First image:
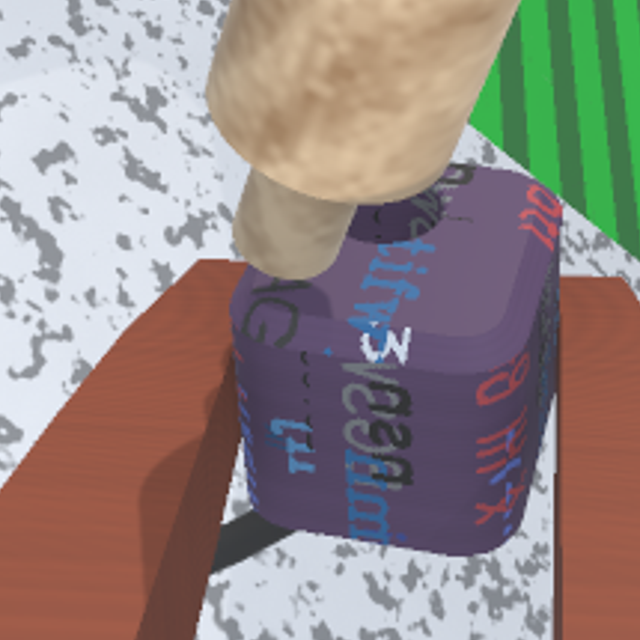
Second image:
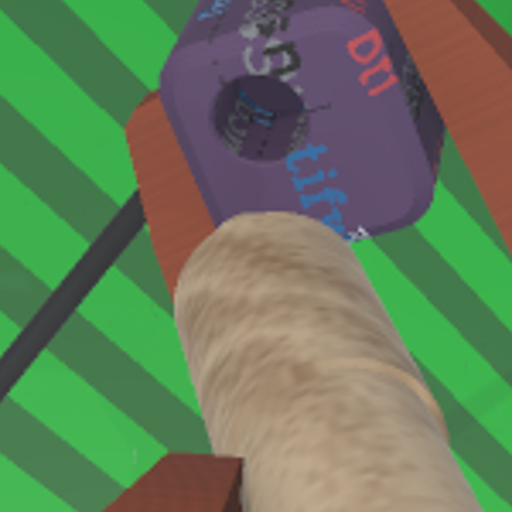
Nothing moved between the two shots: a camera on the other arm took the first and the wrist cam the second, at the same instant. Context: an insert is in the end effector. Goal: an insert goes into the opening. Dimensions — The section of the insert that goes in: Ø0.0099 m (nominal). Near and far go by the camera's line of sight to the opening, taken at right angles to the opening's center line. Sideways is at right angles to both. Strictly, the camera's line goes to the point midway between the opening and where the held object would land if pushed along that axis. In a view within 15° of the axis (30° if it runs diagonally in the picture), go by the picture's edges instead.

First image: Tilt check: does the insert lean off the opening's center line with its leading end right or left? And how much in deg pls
17.9° left
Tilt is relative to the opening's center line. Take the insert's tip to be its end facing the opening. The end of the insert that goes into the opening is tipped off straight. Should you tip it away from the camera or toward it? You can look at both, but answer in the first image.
toward
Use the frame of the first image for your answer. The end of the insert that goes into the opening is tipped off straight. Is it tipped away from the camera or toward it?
away
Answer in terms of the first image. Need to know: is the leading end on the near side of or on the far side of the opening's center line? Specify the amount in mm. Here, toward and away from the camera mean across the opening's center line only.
11.0 mm to the near side
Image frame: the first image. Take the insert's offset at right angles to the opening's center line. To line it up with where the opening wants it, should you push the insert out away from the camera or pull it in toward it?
Push out
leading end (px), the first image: (284, 240)
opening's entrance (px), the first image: (385, 204)
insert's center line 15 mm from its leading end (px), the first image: (329, 118)
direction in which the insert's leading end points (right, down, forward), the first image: [-0.33, 0.75, 0.57]
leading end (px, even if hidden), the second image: (249, 249)
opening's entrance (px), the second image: (259, 120)
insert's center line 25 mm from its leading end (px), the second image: (285, 335)
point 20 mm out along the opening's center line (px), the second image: (229, 194)
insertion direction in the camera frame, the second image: [0.02, -0.47, 0.88]
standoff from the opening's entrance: 5.1 mm
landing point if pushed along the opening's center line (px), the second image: (256, 230)
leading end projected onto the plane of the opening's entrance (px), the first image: (287, 284)
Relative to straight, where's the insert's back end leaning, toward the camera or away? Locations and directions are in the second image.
It's leaning toward the camera.
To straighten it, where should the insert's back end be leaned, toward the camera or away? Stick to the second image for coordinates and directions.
It should be leaned away from the camera.
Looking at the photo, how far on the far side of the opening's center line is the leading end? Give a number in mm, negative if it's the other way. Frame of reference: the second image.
14.0
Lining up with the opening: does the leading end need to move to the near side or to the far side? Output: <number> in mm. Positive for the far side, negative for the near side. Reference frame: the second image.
-14.0
